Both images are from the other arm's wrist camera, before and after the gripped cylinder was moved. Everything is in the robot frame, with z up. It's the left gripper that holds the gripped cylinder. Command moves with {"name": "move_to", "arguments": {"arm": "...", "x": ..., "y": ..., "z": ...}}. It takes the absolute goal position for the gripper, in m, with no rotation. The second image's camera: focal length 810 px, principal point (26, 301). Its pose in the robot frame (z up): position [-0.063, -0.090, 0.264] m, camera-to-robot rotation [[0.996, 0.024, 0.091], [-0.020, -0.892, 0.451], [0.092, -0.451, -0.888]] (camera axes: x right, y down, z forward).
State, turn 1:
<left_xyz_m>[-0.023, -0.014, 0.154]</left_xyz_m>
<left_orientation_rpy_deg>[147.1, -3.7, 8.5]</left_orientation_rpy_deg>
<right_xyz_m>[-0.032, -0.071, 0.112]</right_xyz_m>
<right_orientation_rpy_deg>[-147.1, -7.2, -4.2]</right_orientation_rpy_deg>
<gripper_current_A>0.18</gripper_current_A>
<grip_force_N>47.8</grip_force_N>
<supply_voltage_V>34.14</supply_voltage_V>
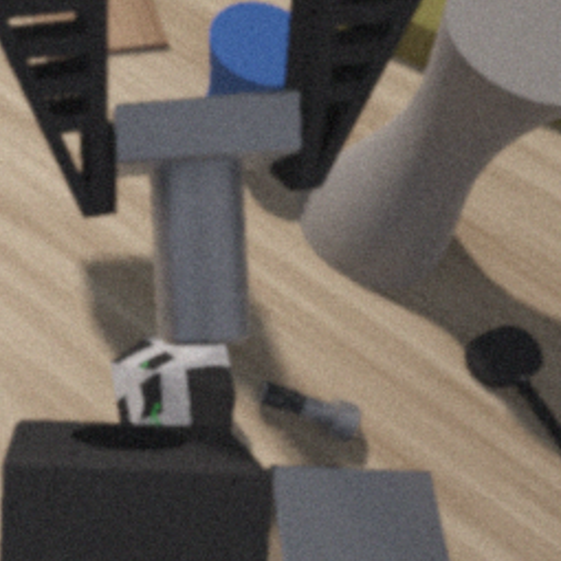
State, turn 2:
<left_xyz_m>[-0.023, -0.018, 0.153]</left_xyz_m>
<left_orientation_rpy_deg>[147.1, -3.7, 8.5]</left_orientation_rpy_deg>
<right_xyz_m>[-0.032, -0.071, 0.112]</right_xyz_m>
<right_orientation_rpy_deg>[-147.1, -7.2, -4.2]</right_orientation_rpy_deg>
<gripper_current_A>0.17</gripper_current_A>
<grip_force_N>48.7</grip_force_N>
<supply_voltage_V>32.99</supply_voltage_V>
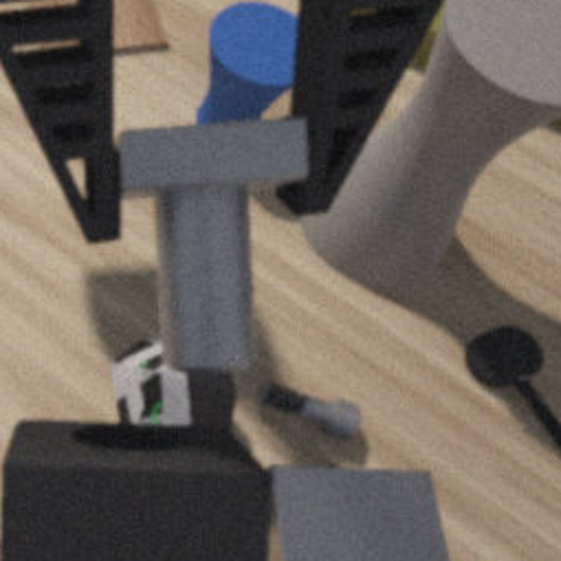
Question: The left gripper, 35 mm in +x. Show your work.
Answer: Now at [-0.023, -0.018, 0.153]
Move by [0.035, 0.000, 0.000]
x: -0.023 + 0.035 = 0.012
y: -0.018 + 0.000 = -0.018
z: 0.153 + 0.000 = 0.153
So: {"name": "move_to", "arguments": {"arm": "left", "x": 0.012, "y": -0.018, "z": 0.153}}
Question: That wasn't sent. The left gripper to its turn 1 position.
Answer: {"name": "move_to", "arguments": {"arm": "left", "x": -0.023, "y": -0.014, "z": 0.154}}
